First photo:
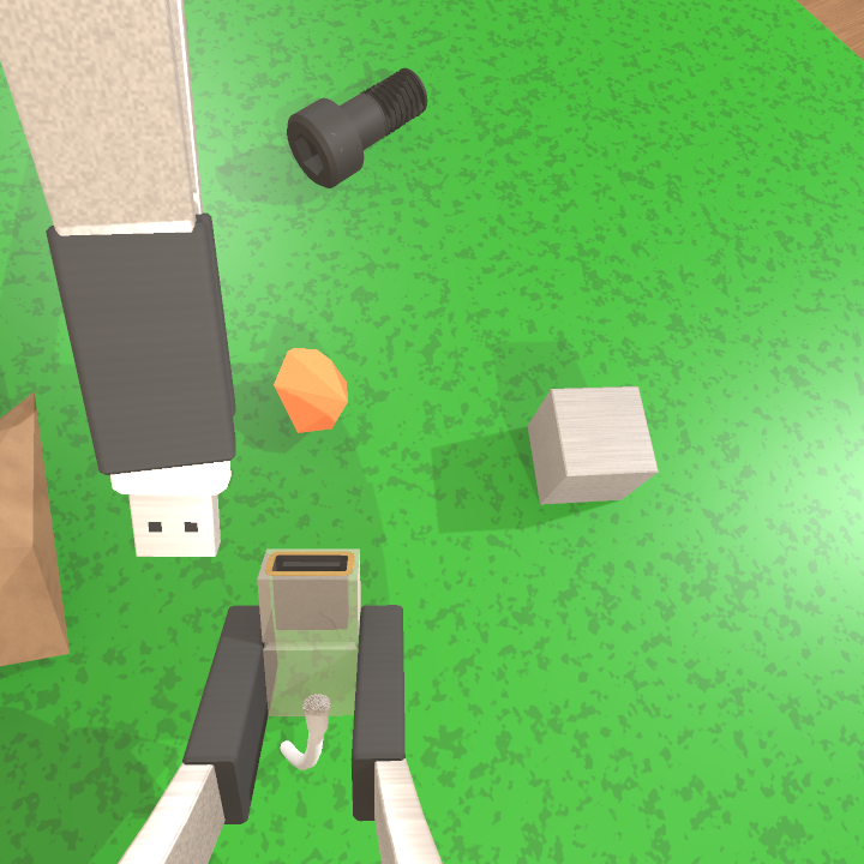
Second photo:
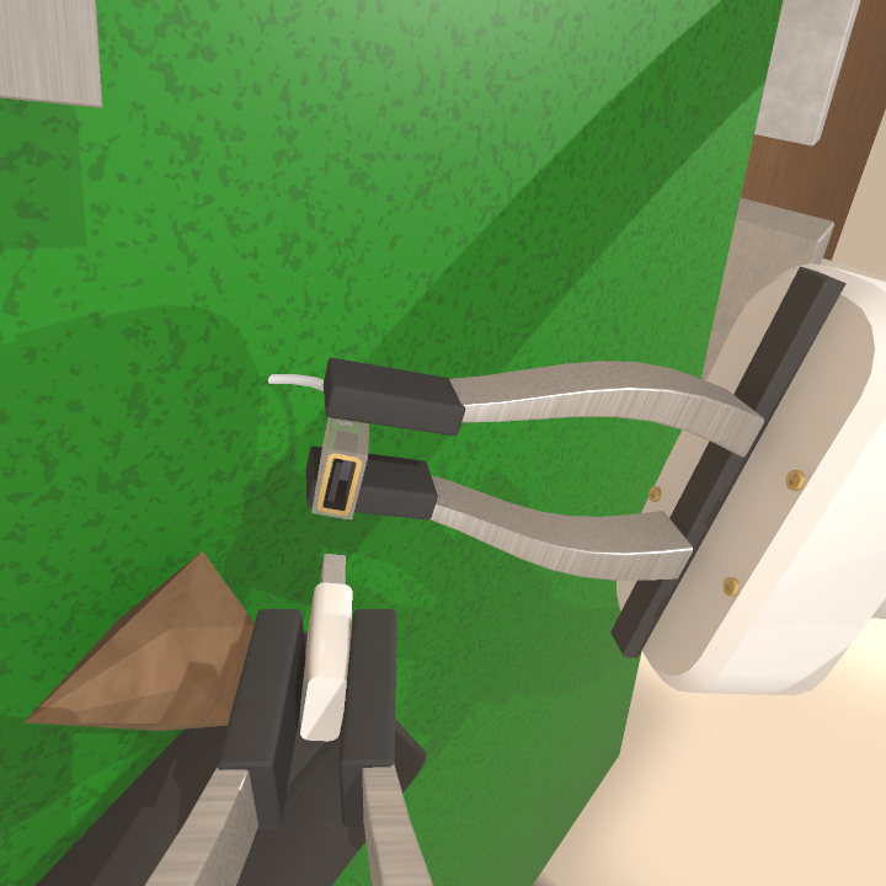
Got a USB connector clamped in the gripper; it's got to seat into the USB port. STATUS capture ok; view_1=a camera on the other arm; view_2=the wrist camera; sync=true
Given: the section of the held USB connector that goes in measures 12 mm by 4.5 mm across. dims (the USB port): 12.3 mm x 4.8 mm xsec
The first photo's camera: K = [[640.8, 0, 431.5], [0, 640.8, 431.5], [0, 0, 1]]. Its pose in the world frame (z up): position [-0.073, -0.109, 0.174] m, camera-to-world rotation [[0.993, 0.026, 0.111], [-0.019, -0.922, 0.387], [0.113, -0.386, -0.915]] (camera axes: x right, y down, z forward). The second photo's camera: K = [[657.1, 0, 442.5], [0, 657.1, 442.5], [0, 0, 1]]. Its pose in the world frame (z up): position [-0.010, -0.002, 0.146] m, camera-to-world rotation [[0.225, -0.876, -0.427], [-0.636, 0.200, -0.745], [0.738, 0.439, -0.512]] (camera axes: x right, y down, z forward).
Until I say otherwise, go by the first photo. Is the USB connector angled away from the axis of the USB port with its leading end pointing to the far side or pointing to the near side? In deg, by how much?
far side, 2°
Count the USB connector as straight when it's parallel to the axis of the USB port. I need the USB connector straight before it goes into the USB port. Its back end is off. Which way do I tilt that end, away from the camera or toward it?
Away from the camera.
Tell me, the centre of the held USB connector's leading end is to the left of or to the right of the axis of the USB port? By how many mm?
left, 20.3 mm
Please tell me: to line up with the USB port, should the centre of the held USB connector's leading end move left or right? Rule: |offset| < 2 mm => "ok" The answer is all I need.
right
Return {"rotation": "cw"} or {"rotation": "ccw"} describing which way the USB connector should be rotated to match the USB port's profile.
{"rotation": "cw"}
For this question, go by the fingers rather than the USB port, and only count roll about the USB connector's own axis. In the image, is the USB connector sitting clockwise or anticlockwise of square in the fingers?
clockwise
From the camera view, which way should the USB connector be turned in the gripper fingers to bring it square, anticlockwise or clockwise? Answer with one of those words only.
anticlockwise
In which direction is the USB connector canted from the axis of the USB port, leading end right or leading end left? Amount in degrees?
left, 2°
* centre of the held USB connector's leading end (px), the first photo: (179, 549)
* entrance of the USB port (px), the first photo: (310, 563)
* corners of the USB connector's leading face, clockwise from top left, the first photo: (144, 541), (221, 541), (215, 558), (135, 557)
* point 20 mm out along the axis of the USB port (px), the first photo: (306, 455)
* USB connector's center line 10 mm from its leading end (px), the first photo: (174, 495)
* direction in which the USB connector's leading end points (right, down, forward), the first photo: [-0.09, 0.91, 0.41]
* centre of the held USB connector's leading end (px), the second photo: (331, 576)
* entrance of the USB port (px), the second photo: (339, 485)
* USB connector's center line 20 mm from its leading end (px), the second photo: (327, 643)
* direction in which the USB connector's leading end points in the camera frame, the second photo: [-0.12, -0.44, 0.89]
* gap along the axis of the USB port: 4.4 mm
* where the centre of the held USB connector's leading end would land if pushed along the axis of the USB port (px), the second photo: (332, 563)
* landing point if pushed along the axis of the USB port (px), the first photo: (182, 572)
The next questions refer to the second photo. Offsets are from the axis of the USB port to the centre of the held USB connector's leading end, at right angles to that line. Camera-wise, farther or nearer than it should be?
Farther
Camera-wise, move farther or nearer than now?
Nearer
